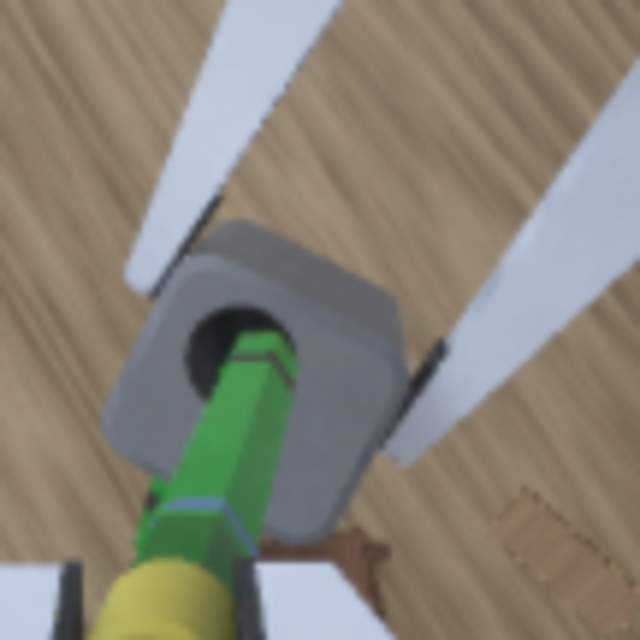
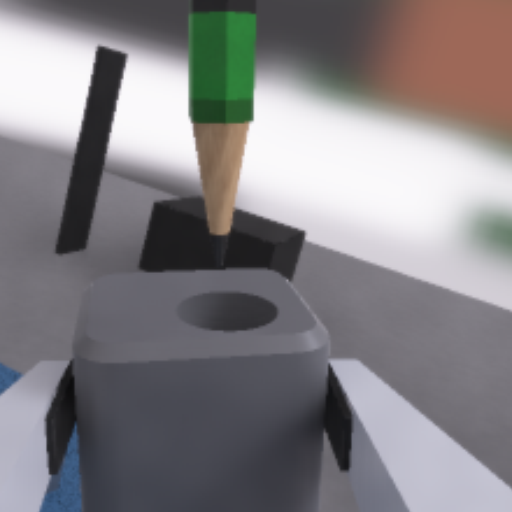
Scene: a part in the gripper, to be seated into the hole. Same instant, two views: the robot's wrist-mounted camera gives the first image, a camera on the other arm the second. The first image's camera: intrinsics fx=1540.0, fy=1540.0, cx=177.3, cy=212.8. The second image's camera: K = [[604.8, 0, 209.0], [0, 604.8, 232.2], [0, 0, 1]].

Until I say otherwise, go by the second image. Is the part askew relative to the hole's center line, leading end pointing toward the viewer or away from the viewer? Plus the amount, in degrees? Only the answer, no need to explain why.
0 deg
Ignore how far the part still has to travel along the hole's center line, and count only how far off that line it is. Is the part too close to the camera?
Yes.
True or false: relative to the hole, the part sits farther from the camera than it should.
False
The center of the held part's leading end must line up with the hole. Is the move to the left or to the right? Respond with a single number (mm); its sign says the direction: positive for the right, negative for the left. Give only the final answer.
1.3
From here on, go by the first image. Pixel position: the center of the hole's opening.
(240, 359)
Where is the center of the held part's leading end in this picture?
(272, 335)
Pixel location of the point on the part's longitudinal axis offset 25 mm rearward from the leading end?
(261, 367)
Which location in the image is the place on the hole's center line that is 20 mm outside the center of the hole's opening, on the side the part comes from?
(228, 385)
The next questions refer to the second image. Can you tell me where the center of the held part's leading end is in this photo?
(219, 266)
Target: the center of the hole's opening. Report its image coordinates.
(227, 309)
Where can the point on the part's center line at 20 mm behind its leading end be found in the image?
(220, 136)
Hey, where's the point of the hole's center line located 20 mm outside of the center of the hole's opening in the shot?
(228, 195)
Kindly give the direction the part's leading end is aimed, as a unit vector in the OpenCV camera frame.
[0.00, 0.96, 0.26]
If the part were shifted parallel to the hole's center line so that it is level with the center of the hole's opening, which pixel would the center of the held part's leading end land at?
(218, 329)
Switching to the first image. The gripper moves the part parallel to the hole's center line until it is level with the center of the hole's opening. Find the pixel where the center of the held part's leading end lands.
(277, 324)
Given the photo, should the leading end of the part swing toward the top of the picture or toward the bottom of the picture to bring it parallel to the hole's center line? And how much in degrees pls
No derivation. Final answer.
0 deg
